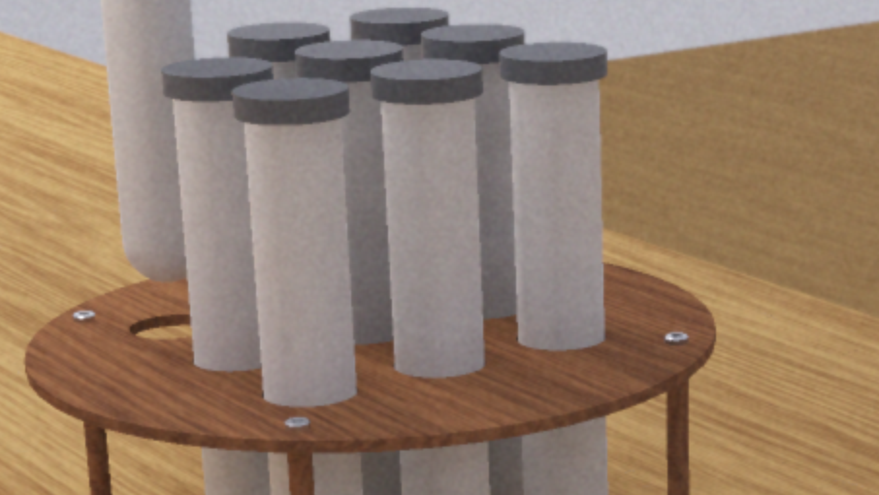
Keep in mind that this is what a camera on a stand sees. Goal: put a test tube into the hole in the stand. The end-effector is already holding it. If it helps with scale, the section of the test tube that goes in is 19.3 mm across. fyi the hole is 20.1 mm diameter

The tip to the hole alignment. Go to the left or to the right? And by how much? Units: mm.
0.1 mm right
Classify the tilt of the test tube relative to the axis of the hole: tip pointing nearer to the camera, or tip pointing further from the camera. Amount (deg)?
0°
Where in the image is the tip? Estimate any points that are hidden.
(169, 280)
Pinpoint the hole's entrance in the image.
(173, 326)
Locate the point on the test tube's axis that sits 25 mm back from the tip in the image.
(160, 171)
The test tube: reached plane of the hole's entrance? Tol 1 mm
no
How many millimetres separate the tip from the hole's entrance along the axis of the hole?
10.9 mm
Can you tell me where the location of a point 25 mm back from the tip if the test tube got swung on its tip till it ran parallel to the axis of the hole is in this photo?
(160, 172)
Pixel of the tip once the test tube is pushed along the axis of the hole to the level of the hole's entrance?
(173, 326)
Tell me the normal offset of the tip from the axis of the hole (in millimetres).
0.1
